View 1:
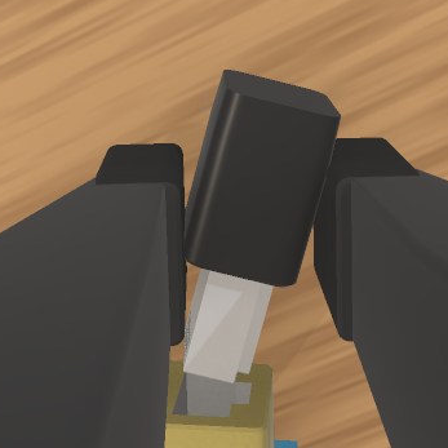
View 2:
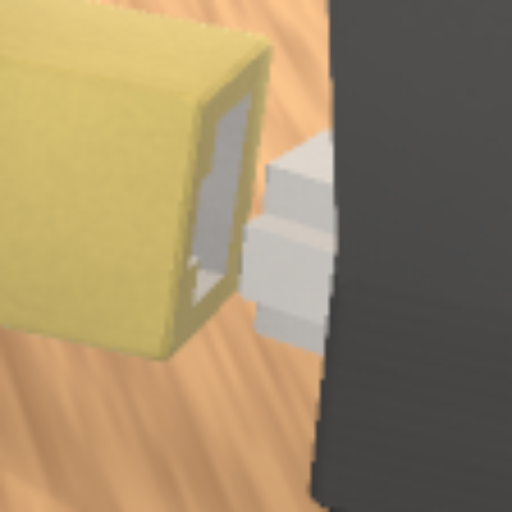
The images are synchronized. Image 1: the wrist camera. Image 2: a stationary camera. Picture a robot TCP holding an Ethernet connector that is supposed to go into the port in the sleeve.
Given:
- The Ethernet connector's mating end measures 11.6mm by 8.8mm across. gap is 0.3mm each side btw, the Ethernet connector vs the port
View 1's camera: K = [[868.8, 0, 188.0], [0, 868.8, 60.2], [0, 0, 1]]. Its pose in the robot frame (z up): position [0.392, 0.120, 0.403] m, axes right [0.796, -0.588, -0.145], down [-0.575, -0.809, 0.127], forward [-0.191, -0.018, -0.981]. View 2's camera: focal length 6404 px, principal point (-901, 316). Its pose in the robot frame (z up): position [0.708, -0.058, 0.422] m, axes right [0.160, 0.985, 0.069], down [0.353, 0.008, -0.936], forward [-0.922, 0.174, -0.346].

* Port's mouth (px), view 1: (206, 391)
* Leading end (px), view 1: (207, 356)
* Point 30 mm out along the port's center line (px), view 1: (199, 170)
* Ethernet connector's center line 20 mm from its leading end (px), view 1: (245, 216)
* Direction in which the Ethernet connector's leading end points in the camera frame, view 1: [-0.24, 0.96, 0.15]
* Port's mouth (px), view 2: (221, 199)
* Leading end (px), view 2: (286, 230)
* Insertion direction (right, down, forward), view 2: [-0.90, -0.21, 0.38]
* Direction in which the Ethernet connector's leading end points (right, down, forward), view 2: [-0.75, -0.28, 0.60]
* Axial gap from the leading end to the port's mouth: 4 mm
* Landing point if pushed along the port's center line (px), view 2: (218, 216)
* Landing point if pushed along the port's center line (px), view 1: (208, 387)
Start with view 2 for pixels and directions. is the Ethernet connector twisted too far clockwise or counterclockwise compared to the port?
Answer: counterclockwise
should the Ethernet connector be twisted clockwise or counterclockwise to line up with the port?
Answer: clockwise
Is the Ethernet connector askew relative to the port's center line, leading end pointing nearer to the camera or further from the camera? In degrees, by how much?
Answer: 15° further
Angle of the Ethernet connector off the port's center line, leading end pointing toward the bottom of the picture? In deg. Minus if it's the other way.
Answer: -5
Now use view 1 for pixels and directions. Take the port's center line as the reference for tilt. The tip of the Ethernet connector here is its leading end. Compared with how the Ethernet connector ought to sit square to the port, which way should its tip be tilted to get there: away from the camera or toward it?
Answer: Toward it
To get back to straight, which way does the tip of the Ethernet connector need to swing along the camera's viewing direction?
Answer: Toward the camera
